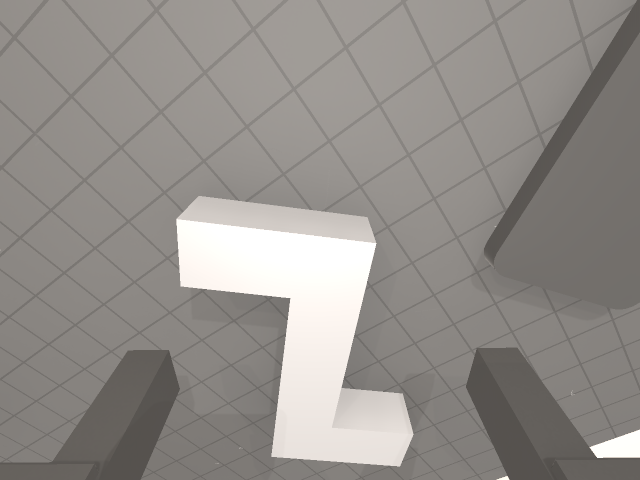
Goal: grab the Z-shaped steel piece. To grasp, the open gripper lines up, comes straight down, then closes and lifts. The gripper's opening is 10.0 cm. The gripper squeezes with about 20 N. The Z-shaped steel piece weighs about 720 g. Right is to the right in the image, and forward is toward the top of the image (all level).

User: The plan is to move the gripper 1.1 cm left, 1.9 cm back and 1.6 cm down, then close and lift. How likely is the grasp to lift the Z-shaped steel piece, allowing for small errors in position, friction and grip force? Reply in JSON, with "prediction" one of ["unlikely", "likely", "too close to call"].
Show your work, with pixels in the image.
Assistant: Open fingertips: (173, 370) and (417, 368)
Their height above the table: 1.3 cm
Way in: clear.
The fingers overlap it by 0.7 cm from their tips.
Width at the pads: 2.6 cm
Once gripped, the pads press on it about 5° from head-on.
Weight: about 720 g
Center of mass: (313, 350), 0.7 cm horizontally from the middle of where it's gripped
The pads can hold that.
Answer: {"prediction": "likely"}

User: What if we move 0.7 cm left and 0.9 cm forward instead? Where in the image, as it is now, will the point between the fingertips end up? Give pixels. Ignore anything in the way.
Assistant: (300, 346)

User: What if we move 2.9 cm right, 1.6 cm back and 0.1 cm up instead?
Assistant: (404, 400)

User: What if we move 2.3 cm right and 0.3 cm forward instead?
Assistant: (390, 359)

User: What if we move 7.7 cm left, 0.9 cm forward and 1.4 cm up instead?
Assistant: (55, 386)

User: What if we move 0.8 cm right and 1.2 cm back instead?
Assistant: (346, 389)

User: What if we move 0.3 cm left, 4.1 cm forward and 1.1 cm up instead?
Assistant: (312, 284)
